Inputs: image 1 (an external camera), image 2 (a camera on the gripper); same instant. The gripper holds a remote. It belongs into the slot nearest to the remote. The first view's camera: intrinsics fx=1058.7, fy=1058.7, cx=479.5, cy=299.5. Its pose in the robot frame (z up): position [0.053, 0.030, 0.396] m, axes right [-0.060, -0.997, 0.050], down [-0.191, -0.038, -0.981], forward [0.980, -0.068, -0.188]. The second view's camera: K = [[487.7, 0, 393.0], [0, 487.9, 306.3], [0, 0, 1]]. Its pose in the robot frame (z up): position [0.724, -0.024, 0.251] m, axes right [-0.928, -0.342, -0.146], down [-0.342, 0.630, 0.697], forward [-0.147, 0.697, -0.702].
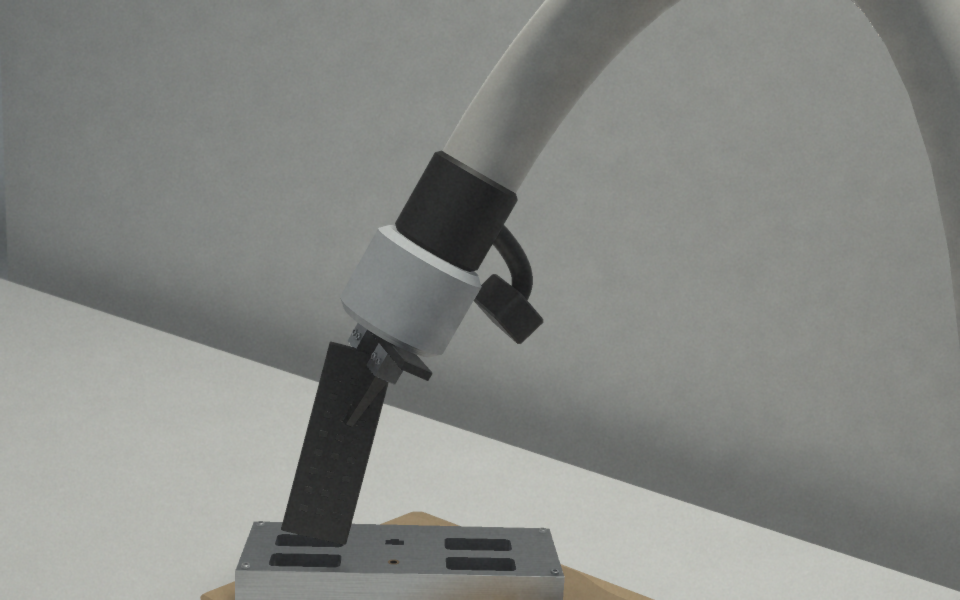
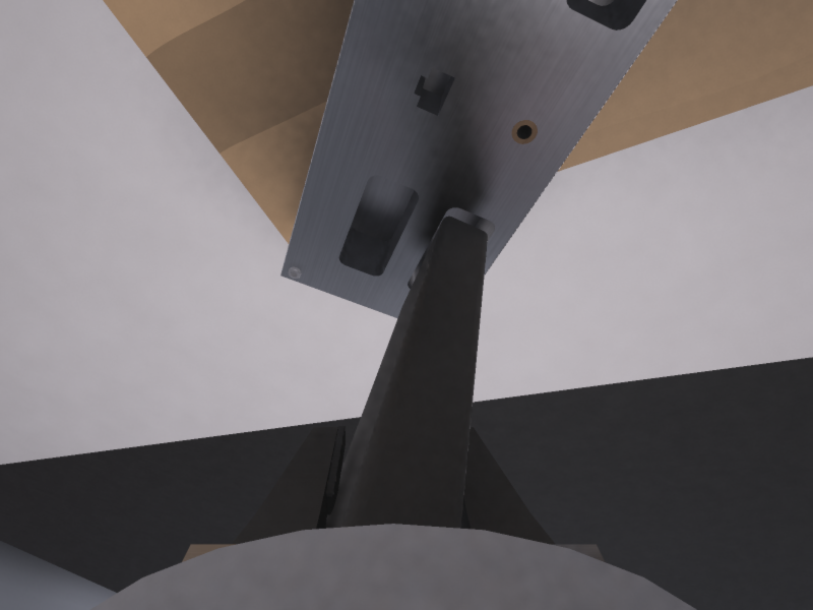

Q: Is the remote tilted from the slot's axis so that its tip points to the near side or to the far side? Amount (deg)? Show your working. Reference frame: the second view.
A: If it were straight, the remote would be seen about 41° from end-on
It's seen about 26° from end-on
Its rear end leans 41 - 26 = 15° to the near side, so its tip points to the far side
Final answer: far side, 15°
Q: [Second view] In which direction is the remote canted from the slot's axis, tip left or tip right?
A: right
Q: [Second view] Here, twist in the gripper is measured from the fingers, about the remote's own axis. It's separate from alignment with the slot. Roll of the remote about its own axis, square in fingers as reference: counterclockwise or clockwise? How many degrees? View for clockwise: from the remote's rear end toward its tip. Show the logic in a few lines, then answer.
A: Across its tip, its midline runs from (421, 265) to (463, 284)
Square in the fingers, that would run from (419, 272) to (465, 276)
So it's rolled about 21° clockwise
Final answer: clockwise, 21°
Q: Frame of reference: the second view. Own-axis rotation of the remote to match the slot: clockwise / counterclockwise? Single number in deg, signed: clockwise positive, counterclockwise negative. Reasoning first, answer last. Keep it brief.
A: Across its tip, its midline runs from (421, 265) to (463, 284)
Matched to the slot, that would run from (421, 264) to (463, 284)
So it's rolled about 2° counterclockwise
Final answer: 2
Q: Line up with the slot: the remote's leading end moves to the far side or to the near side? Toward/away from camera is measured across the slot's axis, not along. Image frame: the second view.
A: far side
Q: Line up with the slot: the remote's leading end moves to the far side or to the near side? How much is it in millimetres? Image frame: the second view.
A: far side, 5.4 mm
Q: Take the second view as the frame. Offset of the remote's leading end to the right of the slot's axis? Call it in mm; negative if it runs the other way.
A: -1.5
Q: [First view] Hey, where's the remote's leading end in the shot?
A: (314, 534)
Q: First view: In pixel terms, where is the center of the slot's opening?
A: (305, 560)
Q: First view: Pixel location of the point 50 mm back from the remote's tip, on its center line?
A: (333, 458)
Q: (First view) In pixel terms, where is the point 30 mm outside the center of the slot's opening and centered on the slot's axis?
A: (306, 515)
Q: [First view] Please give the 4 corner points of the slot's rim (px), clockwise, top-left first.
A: (271, 553), (342, 554), (340, 567), (267, 566)
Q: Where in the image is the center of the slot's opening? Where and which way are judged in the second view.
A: (448, 258)
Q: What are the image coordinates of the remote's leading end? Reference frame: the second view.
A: (442, 274)
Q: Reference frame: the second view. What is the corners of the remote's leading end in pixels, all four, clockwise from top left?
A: (445, 213), (490, 233), (439, 328), (400, 310)
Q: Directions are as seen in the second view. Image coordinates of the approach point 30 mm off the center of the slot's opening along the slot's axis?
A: (442, 313)
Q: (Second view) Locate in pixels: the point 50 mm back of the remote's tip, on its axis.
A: (421, 355)
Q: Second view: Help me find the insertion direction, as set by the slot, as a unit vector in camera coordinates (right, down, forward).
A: [0.15, -0.70, 0.70]
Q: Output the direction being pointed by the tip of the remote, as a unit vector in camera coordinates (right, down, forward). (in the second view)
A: [0.20, -0.49, 0.85]
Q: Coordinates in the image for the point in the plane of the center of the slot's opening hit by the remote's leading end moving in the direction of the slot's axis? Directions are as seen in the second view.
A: (445, 246)
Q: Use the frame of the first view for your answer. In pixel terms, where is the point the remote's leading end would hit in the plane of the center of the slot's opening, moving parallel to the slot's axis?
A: (313, 558)
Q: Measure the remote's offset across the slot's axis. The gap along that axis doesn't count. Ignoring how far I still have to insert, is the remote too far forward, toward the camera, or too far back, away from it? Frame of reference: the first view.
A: It's too far back.
